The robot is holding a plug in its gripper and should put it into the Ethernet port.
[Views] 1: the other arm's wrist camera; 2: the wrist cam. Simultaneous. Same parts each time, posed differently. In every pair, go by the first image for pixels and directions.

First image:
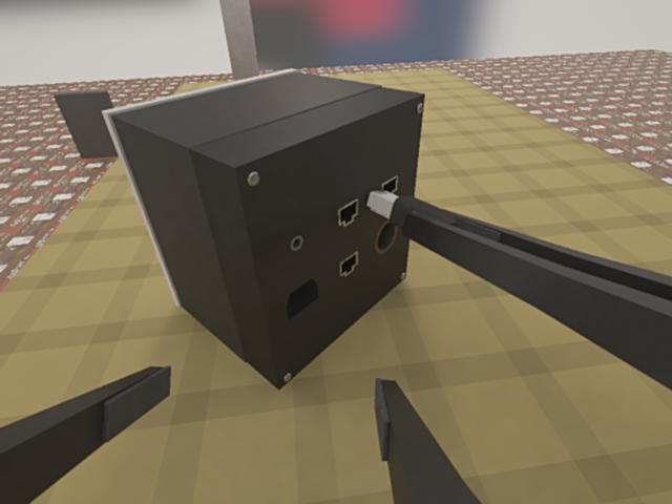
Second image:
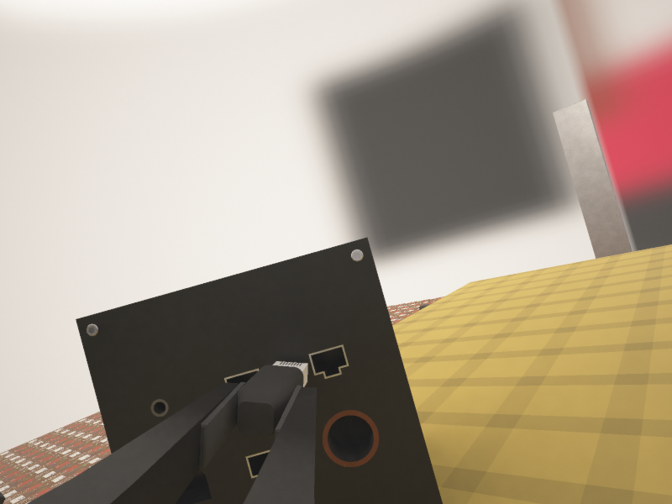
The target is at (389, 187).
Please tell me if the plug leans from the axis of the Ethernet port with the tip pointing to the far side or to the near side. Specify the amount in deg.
6° to the far side
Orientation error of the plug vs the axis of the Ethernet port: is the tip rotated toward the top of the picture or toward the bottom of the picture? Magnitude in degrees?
4° up
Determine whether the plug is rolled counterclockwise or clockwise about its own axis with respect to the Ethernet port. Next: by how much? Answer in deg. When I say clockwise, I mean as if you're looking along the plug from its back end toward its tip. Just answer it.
18° clockwise

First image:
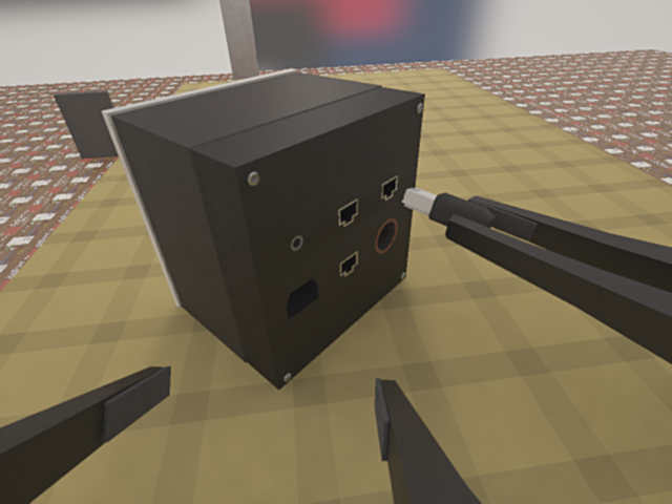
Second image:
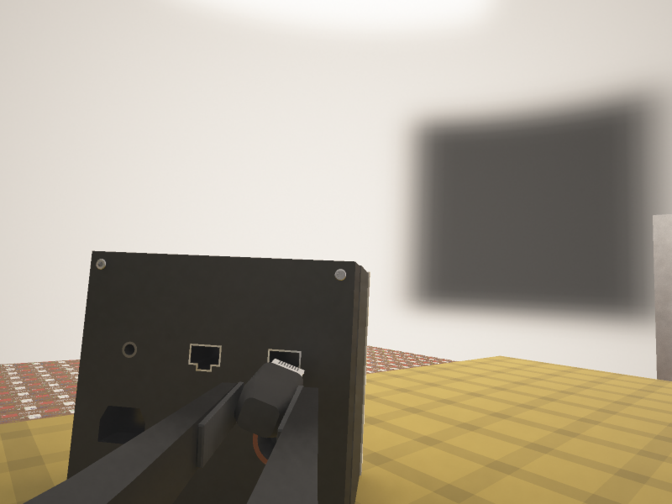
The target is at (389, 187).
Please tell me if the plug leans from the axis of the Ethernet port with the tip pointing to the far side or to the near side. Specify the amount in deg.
6° to the near side
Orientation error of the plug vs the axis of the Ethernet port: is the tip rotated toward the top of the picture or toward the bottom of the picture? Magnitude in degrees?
2° up
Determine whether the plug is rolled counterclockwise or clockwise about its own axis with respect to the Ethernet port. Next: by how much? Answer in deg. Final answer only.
19° clockwise
